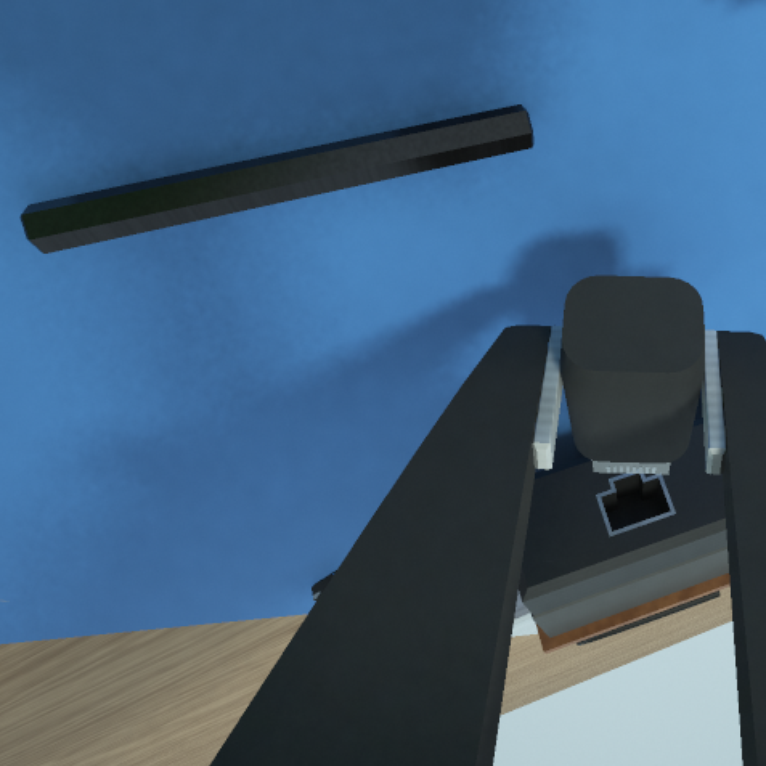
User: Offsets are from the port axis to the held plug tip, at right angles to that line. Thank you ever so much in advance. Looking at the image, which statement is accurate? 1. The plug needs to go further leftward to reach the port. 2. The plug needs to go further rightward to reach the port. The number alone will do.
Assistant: 2
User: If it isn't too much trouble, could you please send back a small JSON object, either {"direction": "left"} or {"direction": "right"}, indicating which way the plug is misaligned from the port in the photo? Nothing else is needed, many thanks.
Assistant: {"direction": "left"}
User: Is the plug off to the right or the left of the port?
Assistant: It's off to the left.
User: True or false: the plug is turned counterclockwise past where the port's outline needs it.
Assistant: False
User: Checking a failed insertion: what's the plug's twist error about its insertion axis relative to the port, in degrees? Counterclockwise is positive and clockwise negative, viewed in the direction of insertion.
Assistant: -21°
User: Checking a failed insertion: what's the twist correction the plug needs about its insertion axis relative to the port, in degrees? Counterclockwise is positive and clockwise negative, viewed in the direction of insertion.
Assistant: 21°
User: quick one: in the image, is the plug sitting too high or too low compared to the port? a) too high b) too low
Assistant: b
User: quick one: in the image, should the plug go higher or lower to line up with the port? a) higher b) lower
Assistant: a
